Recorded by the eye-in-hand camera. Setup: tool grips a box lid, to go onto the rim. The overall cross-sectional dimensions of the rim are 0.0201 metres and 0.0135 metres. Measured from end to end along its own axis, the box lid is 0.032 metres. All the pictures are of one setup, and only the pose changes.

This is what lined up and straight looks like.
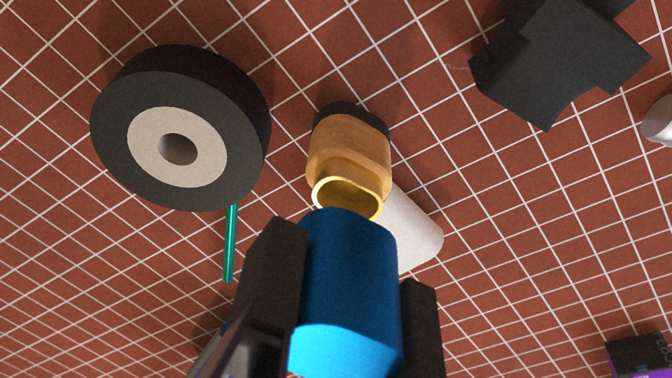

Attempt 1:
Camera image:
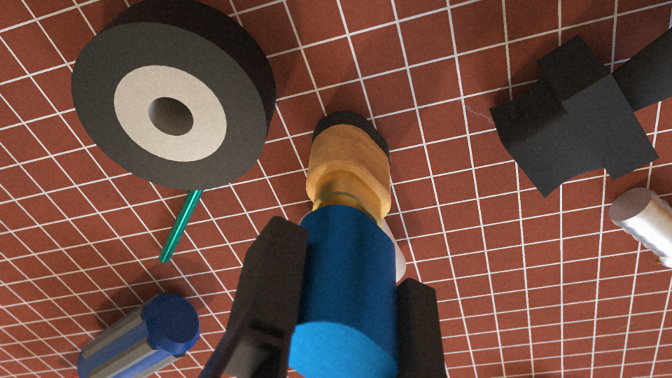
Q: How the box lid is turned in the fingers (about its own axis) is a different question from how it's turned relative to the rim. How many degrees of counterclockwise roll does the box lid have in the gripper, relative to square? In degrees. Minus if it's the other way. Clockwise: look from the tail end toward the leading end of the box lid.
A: -20
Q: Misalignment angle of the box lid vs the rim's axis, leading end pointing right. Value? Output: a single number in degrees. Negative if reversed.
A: 1
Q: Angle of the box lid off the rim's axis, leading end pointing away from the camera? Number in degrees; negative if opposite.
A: 0
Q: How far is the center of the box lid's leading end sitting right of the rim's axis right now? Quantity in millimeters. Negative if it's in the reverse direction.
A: 0.2
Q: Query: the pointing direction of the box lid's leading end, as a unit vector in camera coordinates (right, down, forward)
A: [0.07, -0.64, 0.76]

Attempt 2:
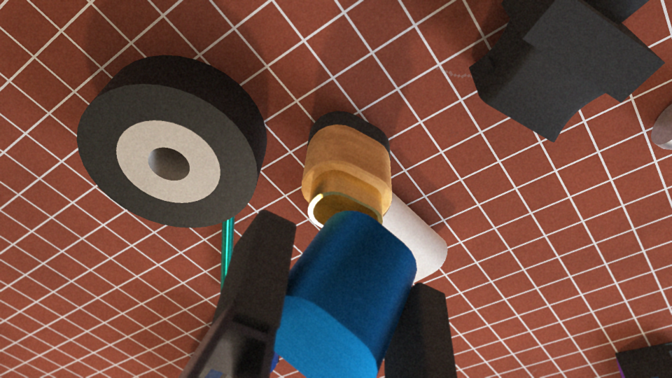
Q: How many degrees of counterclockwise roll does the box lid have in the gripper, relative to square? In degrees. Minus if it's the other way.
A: 0
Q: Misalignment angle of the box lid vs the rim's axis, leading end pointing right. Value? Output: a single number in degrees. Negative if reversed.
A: 19
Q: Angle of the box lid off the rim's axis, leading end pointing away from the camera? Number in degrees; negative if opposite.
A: 10
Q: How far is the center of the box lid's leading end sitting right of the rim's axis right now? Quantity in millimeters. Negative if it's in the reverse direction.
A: 6.0
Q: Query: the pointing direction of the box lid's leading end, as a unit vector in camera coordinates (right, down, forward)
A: [0.37, -0.47, 0.80]

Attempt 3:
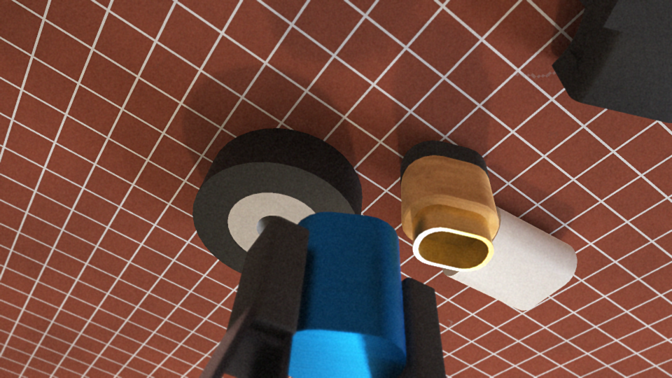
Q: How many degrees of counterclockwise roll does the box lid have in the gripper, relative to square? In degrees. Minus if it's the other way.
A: 27
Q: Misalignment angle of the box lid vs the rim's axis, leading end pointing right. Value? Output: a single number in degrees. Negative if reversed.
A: -2
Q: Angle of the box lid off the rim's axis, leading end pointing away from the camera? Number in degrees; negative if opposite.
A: -1
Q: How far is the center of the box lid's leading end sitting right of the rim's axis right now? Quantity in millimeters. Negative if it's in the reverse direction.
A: -26.7
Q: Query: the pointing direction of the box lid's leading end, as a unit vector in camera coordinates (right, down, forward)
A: [0.05, -0.65, 0.76]

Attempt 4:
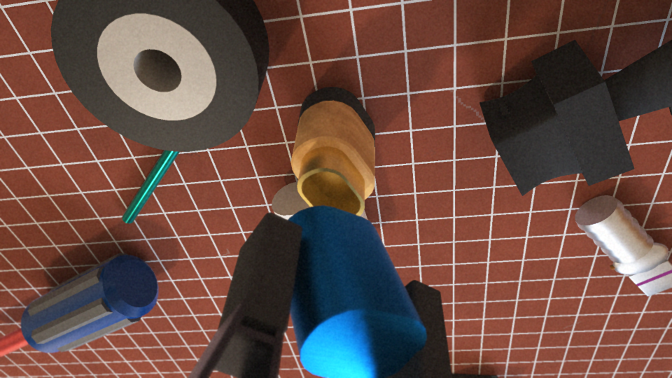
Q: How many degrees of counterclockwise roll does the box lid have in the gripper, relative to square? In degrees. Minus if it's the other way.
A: 2
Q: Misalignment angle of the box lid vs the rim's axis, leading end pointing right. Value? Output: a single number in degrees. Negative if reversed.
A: -17
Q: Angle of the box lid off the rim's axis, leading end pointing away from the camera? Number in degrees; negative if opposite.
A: 8
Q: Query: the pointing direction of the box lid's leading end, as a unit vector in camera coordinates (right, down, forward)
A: [-0.25, -0.56, 0.79]

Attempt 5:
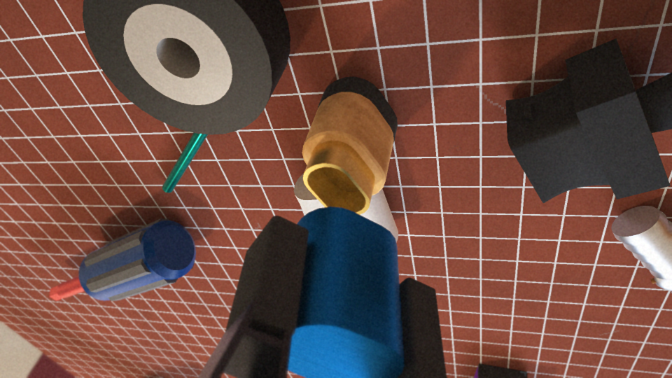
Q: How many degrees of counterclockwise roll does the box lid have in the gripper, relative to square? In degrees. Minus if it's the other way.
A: 0
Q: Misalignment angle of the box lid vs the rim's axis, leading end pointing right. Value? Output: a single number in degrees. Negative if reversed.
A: -8
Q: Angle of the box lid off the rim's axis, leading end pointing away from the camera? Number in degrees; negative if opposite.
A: 8
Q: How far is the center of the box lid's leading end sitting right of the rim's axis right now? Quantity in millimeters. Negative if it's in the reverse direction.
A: 5.5
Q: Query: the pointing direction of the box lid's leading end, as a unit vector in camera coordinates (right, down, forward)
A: [0.05, -0.65, 0.76]

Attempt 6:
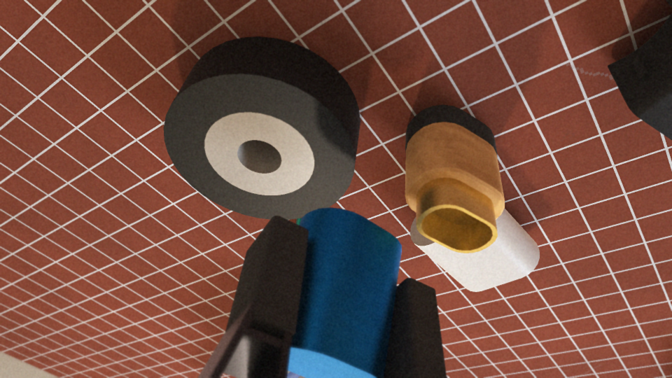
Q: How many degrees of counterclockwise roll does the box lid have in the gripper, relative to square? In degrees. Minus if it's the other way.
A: -8
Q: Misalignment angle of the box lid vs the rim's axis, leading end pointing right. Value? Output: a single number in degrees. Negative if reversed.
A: 6
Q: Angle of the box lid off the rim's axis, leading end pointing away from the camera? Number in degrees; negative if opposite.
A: -8
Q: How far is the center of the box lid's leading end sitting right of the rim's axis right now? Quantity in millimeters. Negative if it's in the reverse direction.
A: -25.2
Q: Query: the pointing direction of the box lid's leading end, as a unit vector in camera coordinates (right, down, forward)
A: [0.20, -0.80, 0.56]

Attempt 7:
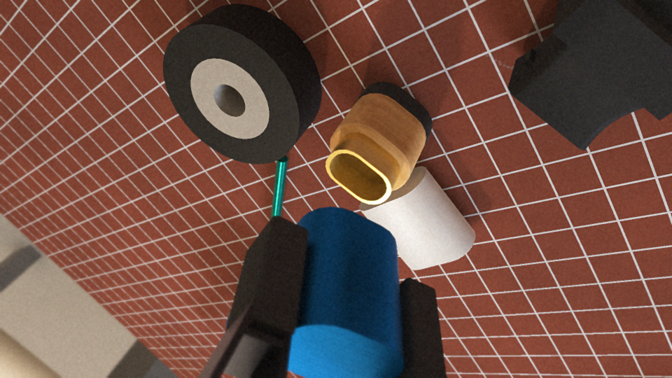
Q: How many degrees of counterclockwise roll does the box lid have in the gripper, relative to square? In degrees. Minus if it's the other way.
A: 0
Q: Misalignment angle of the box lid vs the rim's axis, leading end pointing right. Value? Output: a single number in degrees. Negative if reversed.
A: -18
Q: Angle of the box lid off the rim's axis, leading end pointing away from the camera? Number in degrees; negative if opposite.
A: 8
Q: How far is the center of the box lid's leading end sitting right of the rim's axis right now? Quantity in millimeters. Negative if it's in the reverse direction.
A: 5.4
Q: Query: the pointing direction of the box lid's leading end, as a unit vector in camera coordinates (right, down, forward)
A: [0.05, -0.65, 0.76]
